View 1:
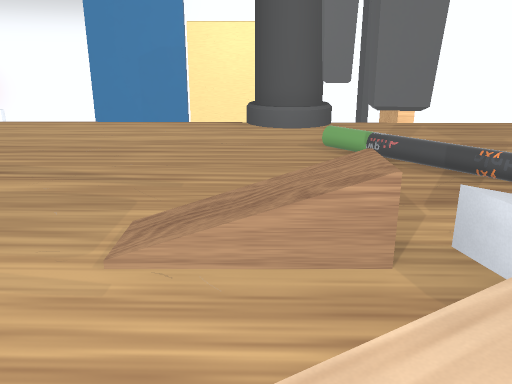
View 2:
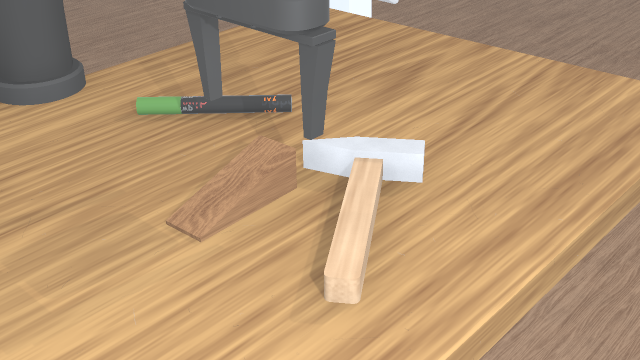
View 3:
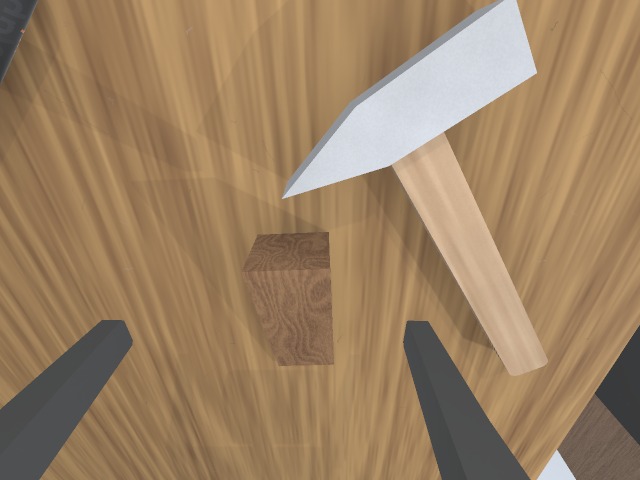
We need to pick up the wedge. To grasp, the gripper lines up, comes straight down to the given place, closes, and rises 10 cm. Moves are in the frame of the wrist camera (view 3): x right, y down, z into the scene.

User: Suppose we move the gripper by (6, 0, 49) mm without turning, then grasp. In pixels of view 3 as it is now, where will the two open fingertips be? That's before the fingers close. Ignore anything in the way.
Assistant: (201, 301) and (389, 301)

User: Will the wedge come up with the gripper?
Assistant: Yes

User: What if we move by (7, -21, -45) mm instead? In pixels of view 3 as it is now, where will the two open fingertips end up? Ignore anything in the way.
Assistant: (18, 296) and (502, 296)

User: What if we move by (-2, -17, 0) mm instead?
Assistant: (122, 283) and (399, 283)

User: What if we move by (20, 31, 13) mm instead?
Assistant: (198, 397) and (445, 398)

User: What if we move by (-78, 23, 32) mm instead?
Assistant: (5, 359) and (215, 360)

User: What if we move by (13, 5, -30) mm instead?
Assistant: (103, 386) and (491, 388)

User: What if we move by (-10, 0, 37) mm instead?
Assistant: (158, 307) and (362, 307)

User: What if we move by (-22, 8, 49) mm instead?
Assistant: (147, 316) and (334, 316)
